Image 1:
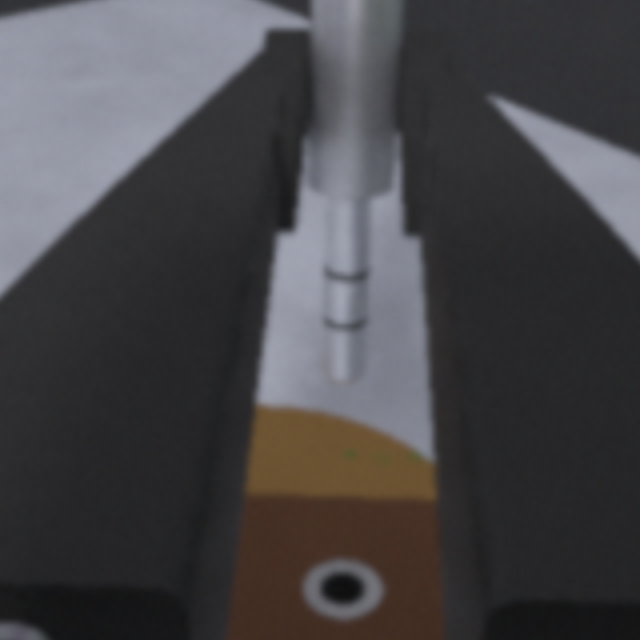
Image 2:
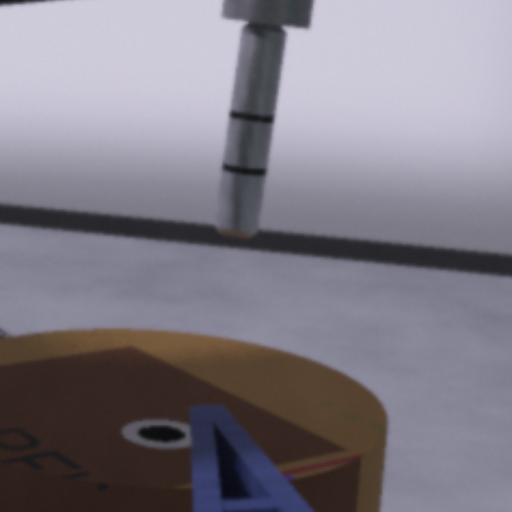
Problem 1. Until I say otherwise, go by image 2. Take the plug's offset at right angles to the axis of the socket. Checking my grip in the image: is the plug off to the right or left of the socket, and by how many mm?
Right, 8.7 mm
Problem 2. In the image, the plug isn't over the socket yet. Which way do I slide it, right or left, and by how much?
Left, 8.7 mm
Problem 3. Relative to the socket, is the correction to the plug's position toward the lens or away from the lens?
Toward the lens
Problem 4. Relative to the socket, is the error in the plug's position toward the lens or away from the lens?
Away from the lens
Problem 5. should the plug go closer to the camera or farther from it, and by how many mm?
closer to the camera, 8.0 mm
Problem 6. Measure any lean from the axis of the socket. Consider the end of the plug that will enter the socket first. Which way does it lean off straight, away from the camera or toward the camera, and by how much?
Toward the camera, 3°
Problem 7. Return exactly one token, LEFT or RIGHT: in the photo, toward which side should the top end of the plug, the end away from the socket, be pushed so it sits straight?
LEFT
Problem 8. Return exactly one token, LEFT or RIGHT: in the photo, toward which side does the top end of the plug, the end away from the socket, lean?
RIGHT
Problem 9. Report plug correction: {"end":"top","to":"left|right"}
{"end":"top","to":"left"}
